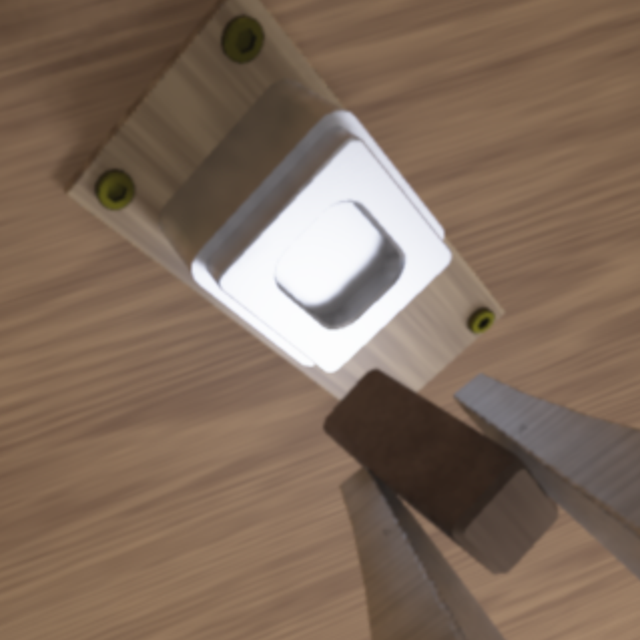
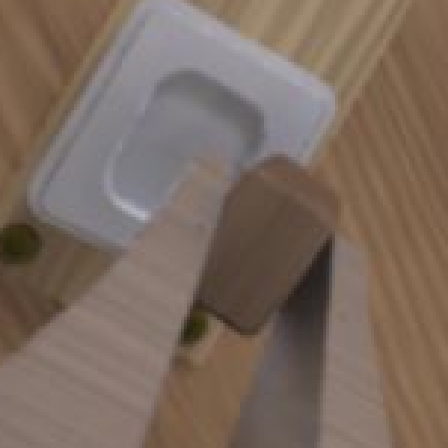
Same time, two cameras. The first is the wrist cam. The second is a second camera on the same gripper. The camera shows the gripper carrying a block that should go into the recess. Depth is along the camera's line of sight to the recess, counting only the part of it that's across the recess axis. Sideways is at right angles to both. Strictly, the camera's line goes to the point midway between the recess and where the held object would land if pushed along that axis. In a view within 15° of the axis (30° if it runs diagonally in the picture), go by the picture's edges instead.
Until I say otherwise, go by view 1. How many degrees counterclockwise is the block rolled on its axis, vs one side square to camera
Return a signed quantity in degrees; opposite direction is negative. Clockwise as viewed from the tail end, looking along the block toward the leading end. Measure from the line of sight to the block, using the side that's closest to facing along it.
-6

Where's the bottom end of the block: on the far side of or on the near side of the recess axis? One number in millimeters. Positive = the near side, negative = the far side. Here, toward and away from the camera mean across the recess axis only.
-1.1

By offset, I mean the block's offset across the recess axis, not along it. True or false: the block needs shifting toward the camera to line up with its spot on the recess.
True

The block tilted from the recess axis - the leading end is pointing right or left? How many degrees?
left, 11°

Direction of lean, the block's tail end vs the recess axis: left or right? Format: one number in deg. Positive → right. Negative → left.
11

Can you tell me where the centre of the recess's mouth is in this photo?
[342, 270]

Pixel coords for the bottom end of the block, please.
[369, 419]

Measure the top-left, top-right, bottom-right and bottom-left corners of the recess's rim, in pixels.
[346, 191], [412, 265], [338, 336], [266, 274]

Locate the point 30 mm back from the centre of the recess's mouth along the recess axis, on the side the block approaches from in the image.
[469, 388]

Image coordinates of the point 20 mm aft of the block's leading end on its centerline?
[490, 507]

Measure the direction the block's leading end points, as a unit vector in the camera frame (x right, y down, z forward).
[-0.42, -0.42, 0.80]

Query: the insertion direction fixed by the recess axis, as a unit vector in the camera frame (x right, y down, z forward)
[-0.31, -0.58, 0.75]

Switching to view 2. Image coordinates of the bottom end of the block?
[276, 222]

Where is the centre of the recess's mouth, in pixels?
[187, 153]

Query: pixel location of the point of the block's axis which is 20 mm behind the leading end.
[255, 248]

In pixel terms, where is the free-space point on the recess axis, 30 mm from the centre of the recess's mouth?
[187, 190]

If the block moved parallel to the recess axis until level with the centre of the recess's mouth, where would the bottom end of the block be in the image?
[262, 189]

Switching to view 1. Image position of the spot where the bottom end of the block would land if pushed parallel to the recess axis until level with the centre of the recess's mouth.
[289, 325]

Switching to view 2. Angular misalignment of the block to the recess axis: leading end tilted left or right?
right

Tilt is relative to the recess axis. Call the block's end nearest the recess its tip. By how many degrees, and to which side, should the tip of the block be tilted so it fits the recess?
11° to the left
